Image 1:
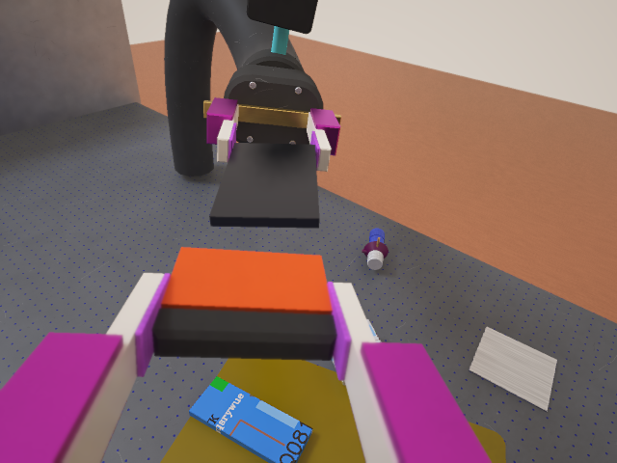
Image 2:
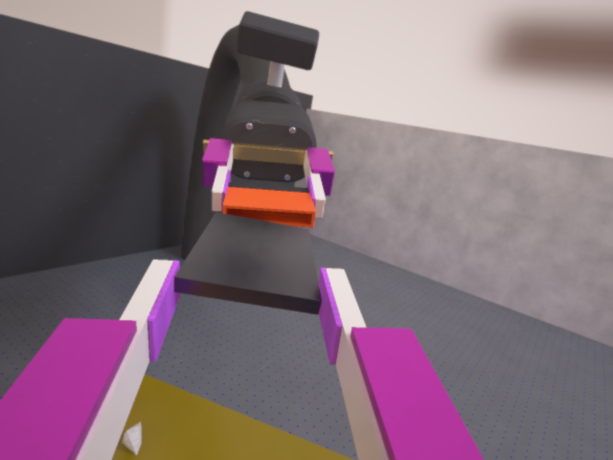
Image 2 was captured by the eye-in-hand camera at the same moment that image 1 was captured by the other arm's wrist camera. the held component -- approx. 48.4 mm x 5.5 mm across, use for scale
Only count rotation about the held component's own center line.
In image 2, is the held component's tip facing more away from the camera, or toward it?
away

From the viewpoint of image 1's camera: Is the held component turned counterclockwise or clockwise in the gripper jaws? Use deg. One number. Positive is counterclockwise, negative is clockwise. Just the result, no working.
6

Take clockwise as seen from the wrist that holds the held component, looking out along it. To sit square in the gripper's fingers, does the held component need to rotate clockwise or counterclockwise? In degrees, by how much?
counterclockwise, 6 deg
